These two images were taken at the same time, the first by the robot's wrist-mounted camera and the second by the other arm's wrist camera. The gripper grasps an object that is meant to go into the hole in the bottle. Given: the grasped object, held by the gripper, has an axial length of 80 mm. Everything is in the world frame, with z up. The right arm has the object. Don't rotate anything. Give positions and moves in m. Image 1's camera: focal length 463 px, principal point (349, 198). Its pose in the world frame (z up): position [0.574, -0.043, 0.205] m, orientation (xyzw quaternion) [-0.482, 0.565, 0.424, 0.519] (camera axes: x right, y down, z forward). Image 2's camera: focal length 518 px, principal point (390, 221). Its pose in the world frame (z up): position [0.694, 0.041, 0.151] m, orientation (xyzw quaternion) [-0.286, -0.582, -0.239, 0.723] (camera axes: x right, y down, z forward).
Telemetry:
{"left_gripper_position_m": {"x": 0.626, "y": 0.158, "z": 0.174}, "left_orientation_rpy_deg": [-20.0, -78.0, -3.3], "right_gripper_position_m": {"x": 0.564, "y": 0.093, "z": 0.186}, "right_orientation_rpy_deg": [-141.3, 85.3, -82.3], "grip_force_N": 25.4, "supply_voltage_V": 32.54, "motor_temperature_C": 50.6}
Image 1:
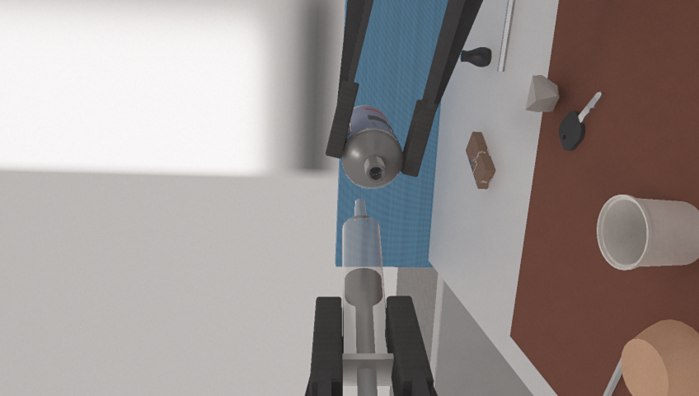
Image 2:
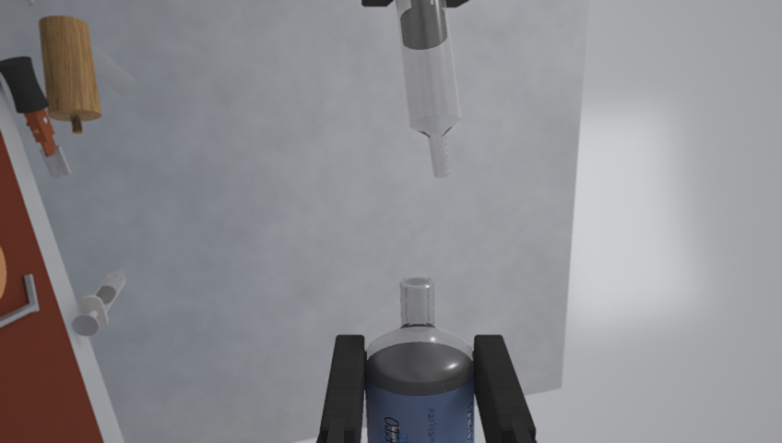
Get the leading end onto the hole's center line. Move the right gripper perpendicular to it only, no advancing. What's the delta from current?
{"x": 0.002, "y": -0.002, "z": -0.007}
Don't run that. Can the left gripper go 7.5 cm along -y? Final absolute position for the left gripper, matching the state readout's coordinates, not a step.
{"x": 0.626, "y": 0.083, "z": 0.174}
